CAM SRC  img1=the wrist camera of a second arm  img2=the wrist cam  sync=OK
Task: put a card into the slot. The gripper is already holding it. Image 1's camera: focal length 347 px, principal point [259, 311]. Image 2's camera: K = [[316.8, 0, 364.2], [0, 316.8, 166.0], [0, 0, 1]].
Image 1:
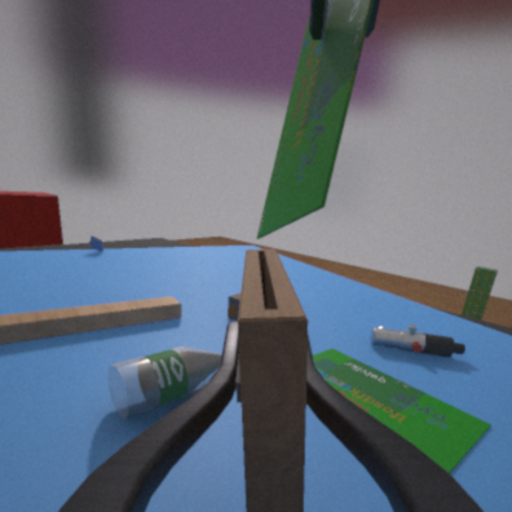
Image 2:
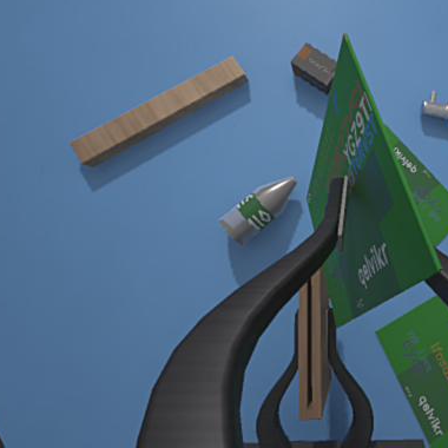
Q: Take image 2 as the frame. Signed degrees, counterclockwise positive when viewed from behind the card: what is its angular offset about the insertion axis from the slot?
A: +12
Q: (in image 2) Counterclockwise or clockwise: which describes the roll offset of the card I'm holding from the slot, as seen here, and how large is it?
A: Counterclockwise, 12°.
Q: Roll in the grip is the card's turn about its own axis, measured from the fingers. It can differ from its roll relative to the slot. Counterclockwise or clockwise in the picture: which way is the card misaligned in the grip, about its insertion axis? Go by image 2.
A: counterclockwise
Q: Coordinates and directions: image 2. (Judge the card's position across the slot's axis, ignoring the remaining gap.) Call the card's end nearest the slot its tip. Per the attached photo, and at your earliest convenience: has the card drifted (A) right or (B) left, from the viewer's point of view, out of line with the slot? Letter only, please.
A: A
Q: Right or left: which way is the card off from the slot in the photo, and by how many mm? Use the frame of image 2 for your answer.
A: Right, 4.6 mm
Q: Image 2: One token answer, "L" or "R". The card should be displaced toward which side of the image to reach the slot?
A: L
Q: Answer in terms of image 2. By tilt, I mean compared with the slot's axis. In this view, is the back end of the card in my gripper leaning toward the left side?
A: No
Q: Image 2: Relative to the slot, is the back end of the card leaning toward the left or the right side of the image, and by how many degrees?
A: Toward the right side, 14 degrees
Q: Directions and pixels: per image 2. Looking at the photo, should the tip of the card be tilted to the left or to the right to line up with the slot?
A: To the right.
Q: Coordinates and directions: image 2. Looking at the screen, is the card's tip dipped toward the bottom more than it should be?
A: Yes
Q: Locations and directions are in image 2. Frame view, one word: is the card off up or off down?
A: up
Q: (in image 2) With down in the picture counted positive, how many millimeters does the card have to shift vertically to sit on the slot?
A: 29.1 mm
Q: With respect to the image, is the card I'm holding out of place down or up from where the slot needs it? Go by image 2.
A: up
